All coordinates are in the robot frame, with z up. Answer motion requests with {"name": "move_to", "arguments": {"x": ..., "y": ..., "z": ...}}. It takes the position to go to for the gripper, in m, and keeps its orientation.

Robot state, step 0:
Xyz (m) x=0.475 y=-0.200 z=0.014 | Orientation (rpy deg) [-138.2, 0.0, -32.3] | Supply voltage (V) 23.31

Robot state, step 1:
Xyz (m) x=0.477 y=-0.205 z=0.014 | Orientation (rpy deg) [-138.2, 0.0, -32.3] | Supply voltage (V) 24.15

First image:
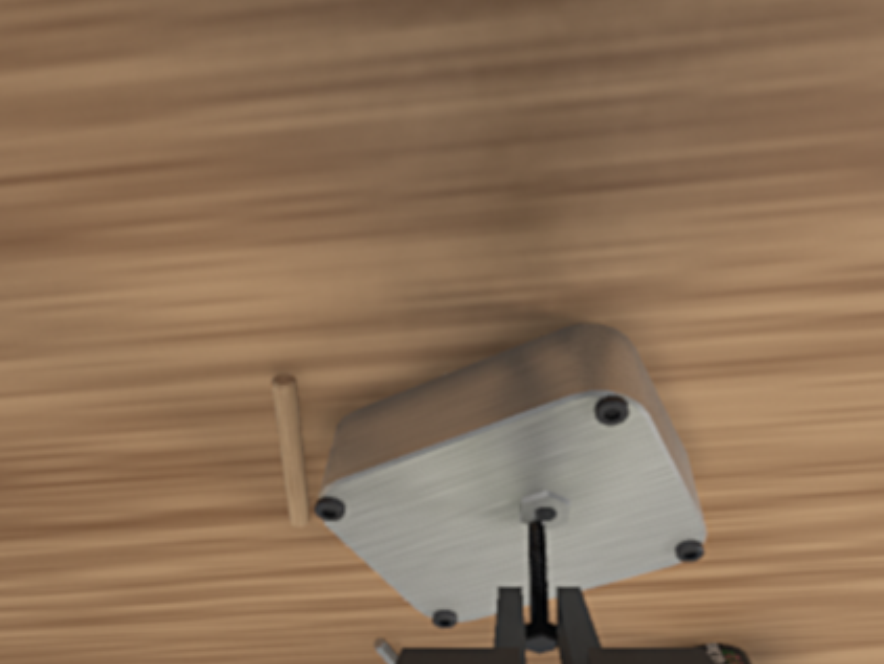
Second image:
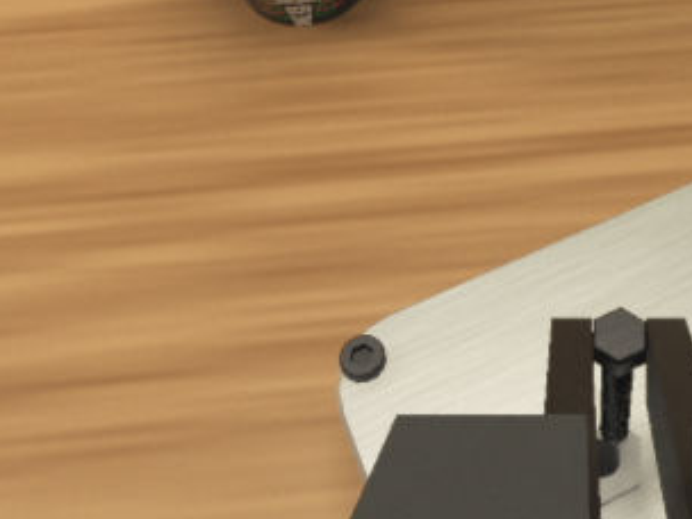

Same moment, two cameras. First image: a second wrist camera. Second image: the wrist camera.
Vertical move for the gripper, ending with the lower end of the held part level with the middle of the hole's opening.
{"name": "move_to", "arguments": {"x": 0.477, "y": -0.205, "z": 0.014}}
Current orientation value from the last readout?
[-138.2, 0.0, -32.3]
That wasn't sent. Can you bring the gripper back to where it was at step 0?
{"name": "move_to", "arguments": {"x": 0.475, "y": -0.200, "z": 0.014}}
